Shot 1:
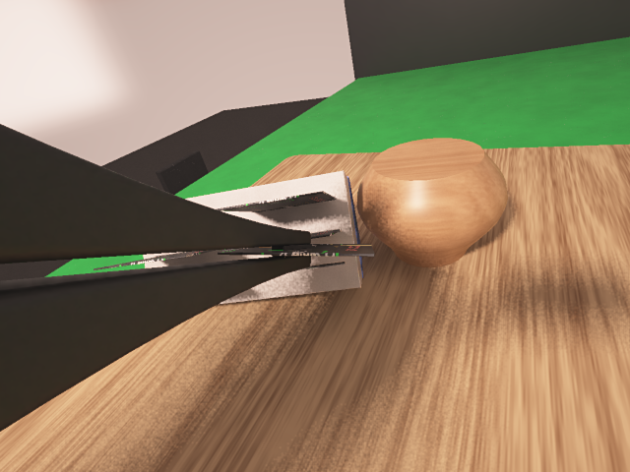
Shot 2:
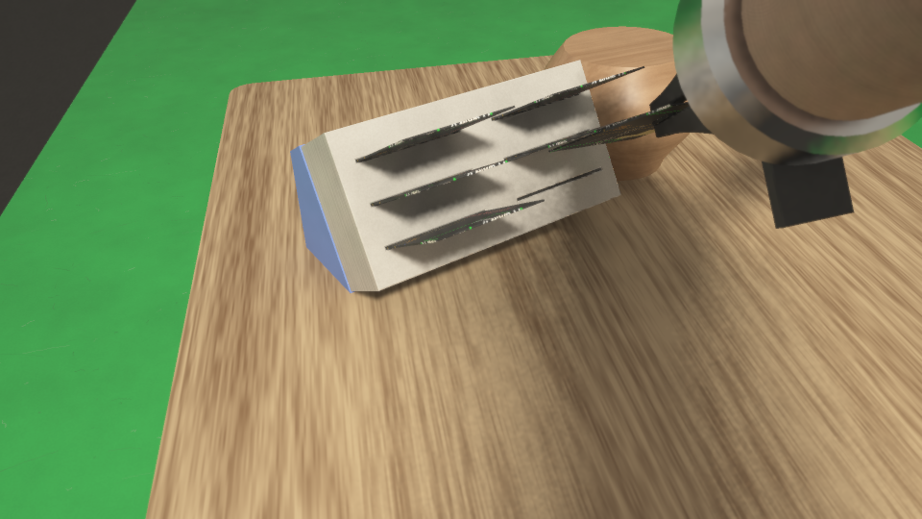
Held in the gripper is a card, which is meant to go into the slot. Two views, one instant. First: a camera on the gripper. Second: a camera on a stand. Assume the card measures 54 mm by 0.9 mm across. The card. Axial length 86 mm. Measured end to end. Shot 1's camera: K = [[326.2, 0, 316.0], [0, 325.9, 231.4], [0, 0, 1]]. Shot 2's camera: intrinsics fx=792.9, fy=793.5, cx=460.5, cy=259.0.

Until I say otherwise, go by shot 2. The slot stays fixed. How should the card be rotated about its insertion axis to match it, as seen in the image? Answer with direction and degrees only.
counterclockwise 8 degrees

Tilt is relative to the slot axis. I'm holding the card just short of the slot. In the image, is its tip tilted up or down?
Down

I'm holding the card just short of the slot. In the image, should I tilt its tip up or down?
Up

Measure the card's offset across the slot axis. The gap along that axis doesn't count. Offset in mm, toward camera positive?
-16.9 mm

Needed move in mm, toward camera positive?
16.9 mm

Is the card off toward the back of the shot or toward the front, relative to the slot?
Toward the back

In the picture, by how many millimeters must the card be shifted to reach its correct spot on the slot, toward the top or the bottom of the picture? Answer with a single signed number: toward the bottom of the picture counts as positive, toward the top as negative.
+15.0 mm

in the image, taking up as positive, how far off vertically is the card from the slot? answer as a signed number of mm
+15.0 mm

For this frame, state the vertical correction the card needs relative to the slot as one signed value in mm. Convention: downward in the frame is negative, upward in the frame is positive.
-15.0 mm
